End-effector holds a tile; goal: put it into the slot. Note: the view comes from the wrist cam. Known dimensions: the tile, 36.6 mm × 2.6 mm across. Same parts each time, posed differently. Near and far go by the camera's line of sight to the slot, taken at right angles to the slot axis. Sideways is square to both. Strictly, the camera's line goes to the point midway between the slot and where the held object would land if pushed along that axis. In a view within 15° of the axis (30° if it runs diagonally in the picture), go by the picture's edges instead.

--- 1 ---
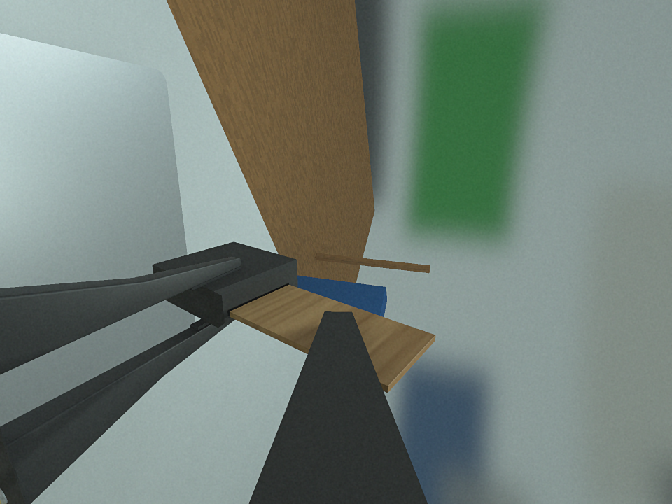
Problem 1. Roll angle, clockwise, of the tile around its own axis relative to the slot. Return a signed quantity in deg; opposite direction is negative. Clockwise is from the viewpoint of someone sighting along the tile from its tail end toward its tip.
0

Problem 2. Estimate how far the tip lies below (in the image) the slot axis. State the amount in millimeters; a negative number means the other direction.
0.0

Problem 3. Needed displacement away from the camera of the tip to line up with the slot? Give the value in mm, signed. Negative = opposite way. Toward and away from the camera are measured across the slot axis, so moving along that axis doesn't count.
0.0

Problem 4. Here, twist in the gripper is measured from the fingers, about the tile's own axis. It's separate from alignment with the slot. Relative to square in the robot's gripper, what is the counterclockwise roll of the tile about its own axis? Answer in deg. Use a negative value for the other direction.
0

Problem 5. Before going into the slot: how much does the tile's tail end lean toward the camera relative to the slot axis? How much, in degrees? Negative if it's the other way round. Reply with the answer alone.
0

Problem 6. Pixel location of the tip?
[261, 299]

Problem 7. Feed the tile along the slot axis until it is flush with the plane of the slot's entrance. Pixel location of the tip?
[261, 299]

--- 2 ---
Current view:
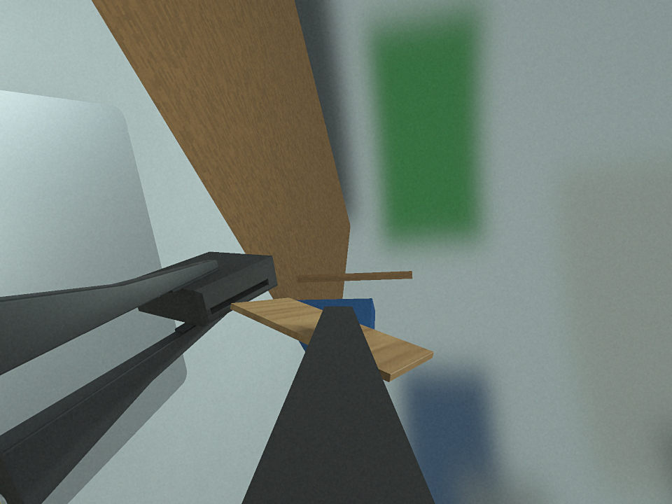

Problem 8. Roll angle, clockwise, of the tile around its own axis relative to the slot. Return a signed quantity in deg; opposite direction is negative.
19

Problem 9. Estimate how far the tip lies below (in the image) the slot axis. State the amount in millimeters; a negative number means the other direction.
1.8

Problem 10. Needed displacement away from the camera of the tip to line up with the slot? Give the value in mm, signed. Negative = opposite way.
-2.6

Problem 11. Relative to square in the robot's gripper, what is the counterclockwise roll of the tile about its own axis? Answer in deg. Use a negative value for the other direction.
-17

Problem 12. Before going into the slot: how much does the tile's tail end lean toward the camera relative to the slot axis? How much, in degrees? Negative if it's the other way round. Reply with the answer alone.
1

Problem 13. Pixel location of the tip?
[261, 302]

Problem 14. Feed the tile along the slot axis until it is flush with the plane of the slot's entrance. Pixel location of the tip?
[245, 300]

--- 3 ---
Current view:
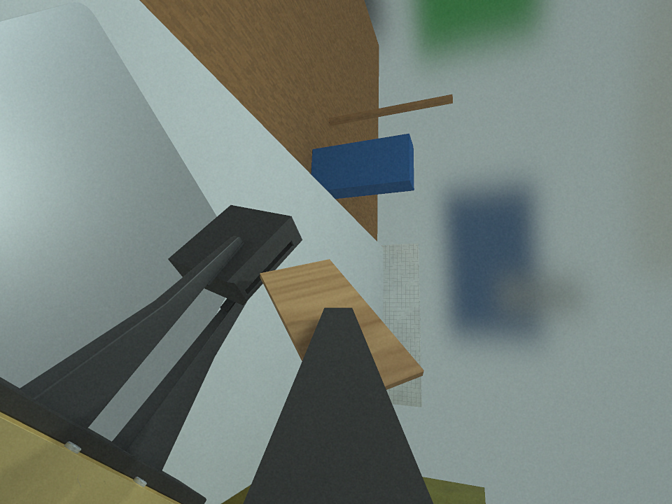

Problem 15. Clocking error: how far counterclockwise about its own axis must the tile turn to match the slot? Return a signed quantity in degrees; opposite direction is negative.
23

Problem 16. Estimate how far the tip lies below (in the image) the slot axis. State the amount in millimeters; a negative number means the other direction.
-3.3

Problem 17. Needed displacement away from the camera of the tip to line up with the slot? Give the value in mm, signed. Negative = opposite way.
-1.8

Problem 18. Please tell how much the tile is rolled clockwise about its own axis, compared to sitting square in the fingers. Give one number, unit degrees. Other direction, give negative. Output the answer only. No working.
-2

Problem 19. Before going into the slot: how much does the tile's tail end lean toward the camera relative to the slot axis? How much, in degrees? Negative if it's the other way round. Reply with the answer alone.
18

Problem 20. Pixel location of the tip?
[296, 267]

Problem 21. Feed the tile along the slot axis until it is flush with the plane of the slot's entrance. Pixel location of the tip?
[275, 261]

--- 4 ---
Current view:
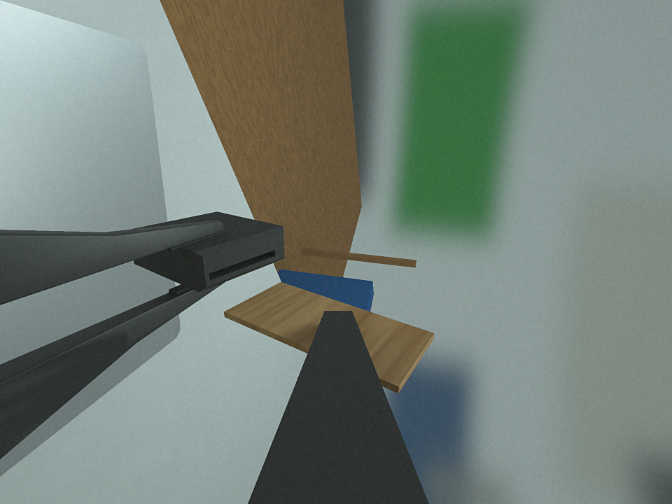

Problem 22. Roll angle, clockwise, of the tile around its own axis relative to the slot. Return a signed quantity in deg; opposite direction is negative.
0

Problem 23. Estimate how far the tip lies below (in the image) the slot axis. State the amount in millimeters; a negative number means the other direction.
12.6

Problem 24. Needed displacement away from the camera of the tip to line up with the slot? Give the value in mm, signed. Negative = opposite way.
-10.1

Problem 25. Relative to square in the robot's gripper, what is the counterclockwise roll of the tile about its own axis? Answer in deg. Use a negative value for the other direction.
0

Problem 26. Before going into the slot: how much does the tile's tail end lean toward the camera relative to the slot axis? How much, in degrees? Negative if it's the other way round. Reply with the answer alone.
-4

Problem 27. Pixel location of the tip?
[254, 297]

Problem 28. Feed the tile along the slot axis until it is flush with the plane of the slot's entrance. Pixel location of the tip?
[249, 295]

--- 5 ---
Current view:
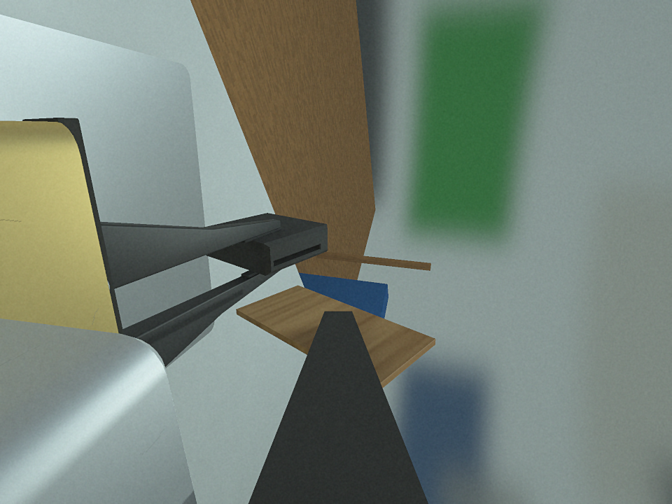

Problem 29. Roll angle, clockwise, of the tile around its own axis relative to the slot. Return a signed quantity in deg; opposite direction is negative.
0

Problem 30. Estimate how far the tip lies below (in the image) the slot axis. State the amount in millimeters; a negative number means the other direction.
26.2

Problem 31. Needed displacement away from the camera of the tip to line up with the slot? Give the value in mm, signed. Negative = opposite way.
20.5

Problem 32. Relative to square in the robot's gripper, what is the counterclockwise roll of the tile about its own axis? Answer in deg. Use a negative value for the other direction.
0

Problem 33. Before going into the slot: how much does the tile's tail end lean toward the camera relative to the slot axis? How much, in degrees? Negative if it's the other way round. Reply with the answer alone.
6

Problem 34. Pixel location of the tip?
[269, 298]

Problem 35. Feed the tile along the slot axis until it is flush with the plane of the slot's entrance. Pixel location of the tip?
[257, 294]

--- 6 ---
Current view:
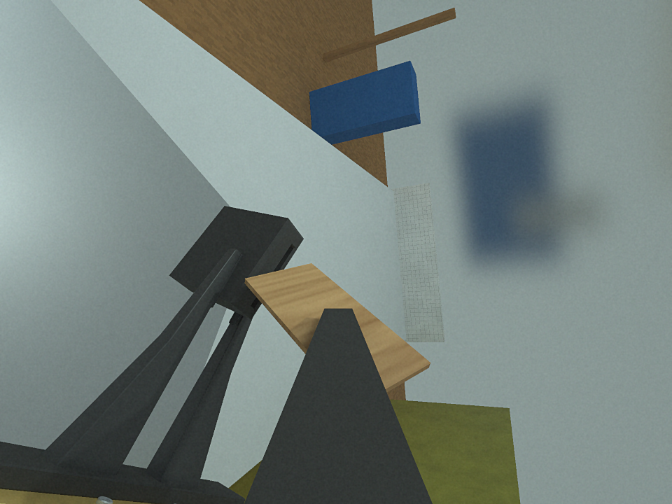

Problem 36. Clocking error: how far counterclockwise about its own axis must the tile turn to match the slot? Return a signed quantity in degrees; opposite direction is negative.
39

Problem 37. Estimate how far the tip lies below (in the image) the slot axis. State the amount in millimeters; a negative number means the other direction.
-2.5

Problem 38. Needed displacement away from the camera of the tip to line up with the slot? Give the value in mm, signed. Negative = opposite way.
1.9

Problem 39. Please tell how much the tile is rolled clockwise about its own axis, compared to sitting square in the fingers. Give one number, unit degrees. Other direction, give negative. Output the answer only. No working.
2

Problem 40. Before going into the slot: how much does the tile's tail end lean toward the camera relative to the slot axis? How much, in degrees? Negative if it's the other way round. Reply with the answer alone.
6

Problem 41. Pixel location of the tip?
[279, 272]

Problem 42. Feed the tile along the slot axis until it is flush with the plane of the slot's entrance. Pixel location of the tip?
[273, 270]

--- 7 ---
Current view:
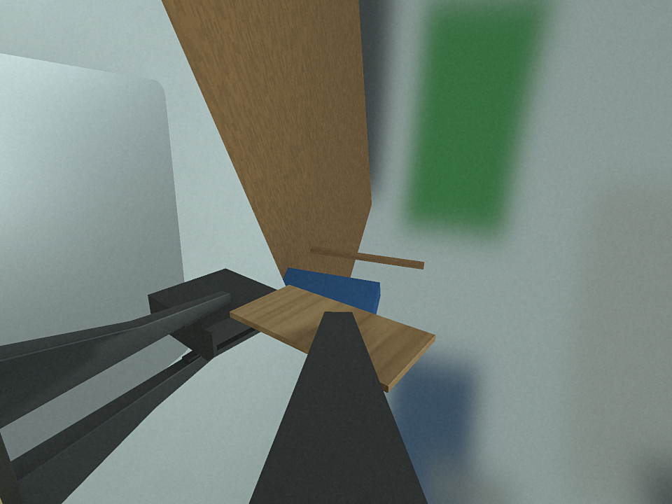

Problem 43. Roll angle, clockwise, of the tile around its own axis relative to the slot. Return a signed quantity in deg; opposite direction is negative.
0

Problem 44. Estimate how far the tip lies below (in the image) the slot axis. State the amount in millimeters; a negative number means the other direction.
-16.8

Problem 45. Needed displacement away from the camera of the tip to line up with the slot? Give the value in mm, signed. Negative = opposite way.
15.6

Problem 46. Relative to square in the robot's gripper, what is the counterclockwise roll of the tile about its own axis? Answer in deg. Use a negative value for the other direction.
0

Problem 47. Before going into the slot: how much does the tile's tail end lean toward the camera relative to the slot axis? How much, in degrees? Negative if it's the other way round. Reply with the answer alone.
2

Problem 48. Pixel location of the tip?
[261, 299]

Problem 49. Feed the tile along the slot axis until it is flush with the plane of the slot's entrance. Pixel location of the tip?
[245, 292]

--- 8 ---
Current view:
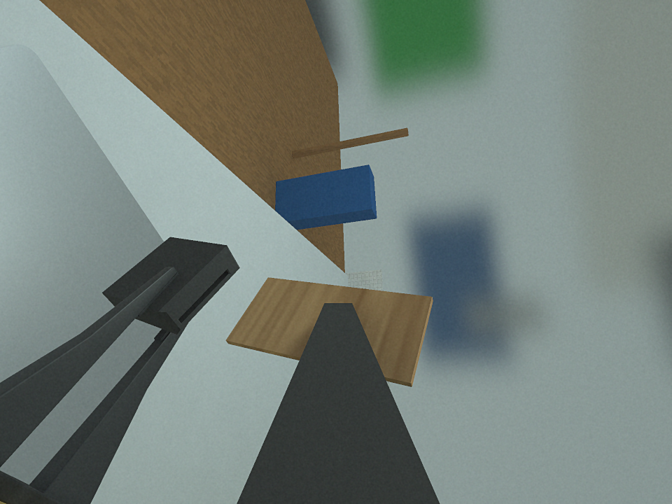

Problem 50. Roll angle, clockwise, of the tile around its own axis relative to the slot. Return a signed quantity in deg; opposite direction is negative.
-2

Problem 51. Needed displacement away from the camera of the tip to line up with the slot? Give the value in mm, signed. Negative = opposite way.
7.8

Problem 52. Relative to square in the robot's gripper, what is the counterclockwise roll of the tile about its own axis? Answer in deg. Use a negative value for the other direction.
26

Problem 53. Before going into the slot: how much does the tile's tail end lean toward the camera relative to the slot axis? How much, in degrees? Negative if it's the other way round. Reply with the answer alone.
-4

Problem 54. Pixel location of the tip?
[249, 308]

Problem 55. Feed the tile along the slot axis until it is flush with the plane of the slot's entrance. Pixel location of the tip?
[193, 293]
